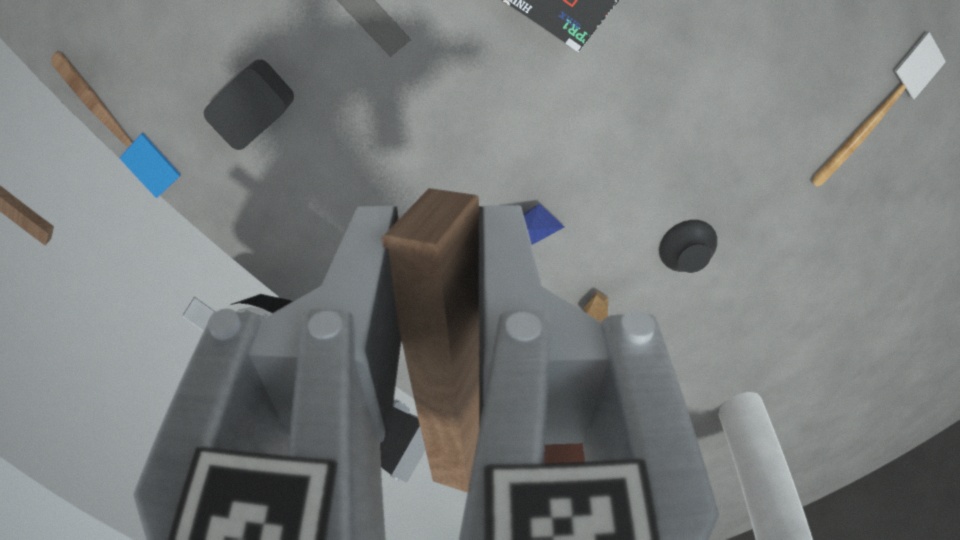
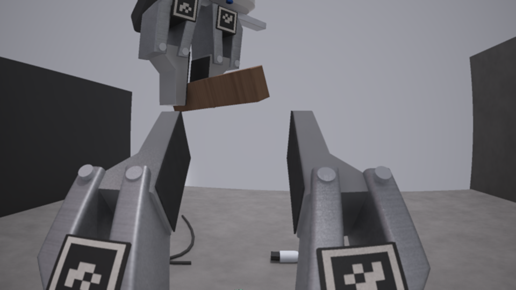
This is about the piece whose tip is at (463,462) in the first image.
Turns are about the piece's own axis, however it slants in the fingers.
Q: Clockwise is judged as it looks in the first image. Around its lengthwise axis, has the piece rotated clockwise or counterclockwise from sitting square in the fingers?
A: clockwise
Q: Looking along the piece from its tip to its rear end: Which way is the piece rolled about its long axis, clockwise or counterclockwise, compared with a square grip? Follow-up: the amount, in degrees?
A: counterclockwise, 22 degrees
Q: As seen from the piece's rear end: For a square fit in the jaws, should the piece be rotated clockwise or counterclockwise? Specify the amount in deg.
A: counterclockwise, 22 degrees
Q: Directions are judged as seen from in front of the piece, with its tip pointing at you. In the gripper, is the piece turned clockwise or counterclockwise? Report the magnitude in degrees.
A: counterclockwise, 22 degrees
